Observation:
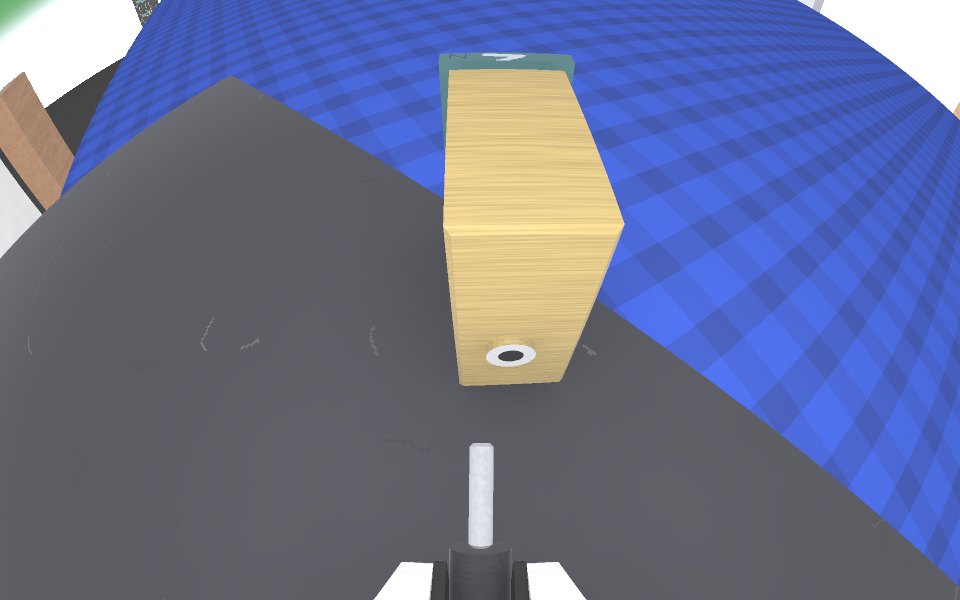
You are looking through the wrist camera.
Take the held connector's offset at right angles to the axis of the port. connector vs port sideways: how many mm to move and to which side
6.0 mm, right
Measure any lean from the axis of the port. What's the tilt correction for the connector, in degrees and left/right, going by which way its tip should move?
3° left
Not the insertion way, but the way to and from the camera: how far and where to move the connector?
0.6 mm farther from the camera
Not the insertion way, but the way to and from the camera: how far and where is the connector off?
0.6 mm too close to the camera
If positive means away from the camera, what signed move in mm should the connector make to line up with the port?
+0.6 mm
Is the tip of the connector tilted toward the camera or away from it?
toward
